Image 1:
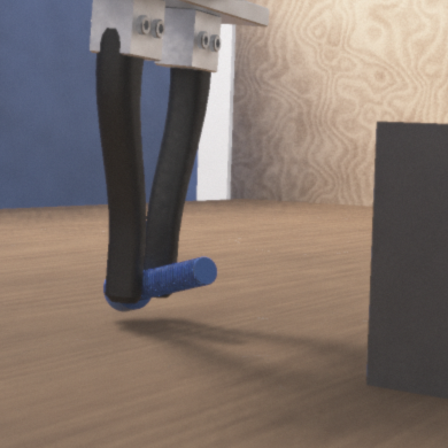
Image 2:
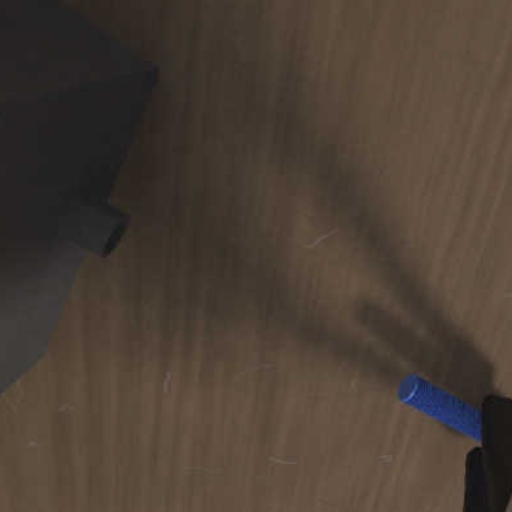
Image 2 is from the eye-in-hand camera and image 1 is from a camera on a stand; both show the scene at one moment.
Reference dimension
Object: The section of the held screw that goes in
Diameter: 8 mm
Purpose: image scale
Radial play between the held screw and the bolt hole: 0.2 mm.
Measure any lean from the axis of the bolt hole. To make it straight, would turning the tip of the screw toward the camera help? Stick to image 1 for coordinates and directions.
No

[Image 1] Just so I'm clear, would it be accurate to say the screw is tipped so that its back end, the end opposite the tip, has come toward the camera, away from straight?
No

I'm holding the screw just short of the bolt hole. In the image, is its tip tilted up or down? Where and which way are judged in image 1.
Up

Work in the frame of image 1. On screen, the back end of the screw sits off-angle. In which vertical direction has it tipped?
Down

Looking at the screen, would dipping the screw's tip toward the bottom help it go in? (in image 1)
Yes

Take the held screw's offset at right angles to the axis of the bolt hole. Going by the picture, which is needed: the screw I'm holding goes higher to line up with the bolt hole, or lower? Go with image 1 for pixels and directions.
higher

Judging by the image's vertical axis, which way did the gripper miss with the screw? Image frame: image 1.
Down

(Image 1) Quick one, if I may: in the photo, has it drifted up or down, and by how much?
Down, 2.1 mm

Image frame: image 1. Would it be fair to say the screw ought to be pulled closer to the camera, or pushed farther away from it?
pushed

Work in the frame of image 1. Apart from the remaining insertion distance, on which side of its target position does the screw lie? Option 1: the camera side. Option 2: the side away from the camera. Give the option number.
1
